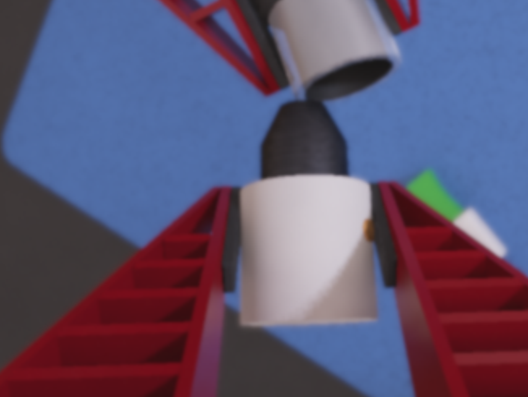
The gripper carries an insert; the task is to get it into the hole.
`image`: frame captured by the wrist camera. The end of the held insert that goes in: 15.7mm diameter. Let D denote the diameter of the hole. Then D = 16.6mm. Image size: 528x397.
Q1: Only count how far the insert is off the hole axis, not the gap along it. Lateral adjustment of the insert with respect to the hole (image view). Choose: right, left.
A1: Right
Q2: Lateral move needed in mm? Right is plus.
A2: 9.7 mm
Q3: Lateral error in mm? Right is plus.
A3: -9.7 mm
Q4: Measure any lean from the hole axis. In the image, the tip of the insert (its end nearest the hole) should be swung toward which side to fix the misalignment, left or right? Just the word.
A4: left
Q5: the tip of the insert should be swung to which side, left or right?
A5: left
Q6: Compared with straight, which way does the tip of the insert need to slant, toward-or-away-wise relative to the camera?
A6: Toward the camera
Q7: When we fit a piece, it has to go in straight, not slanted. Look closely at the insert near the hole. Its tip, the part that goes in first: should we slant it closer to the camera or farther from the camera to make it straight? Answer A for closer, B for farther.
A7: A
